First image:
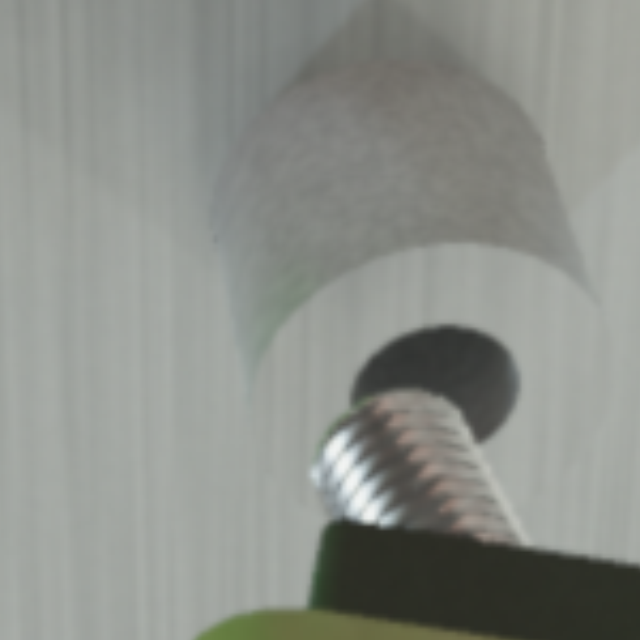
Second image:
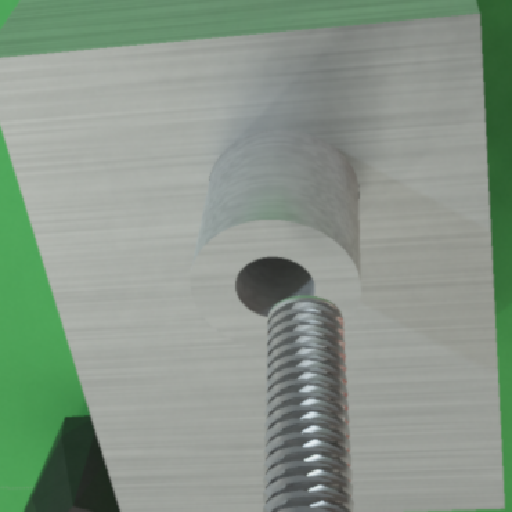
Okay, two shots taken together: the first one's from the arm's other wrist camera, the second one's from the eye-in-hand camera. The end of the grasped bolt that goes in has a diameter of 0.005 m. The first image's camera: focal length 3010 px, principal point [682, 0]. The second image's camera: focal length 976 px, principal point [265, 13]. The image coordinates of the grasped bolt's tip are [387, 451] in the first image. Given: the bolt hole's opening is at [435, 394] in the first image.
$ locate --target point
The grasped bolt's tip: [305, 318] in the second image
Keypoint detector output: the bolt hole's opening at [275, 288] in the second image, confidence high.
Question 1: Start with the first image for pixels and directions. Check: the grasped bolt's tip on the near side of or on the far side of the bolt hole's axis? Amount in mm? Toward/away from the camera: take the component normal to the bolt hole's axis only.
near side, 3.2 mm
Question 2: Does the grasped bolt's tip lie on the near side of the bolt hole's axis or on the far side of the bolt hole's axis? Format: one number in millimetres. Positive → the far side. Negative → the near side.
-3.2
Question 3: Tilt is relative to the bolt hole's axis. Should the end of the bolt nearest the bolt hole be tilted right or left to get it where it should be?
right
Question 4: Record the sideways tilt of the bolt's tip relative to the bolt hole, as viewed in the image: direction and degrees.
Left, 9°
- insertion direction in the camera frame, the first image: [-0.24, -0.52, 0.82]
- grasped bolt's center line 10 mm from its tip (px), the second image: [307, 467]
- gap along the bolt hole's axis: 5.8 mm
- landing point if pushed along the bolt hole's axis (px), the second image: [308, 256]
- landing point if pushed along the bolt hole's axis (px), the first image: [358, 335]
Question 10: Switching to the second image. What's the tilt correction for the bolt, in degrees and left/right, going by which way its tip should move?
3° right
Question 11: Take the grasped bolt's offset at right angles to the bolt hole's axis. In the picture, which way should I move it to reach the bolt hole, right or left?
left
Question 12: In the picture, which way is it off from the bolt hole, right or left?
right
